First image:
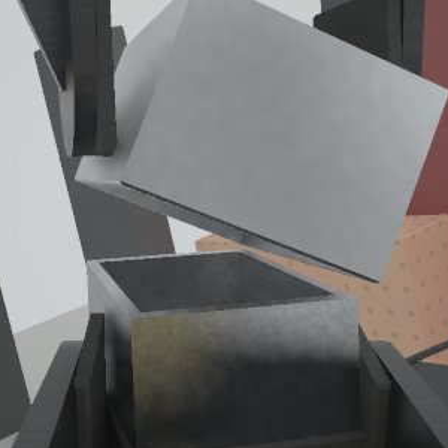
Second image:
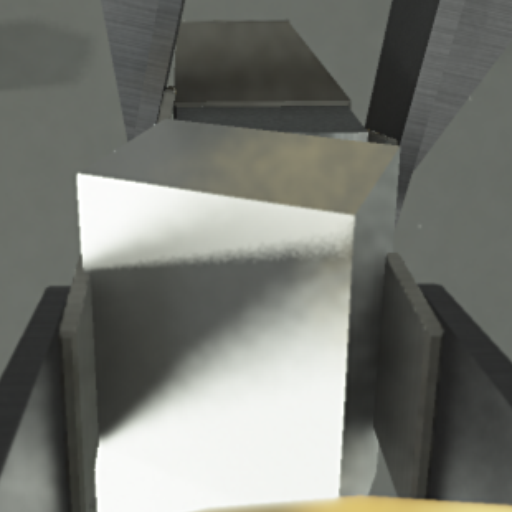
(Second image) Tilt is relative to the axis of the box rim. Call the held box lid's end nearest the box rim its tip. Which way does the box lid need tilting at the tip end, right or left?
Left

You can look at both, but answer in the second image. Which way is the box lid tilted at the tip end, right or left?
Right
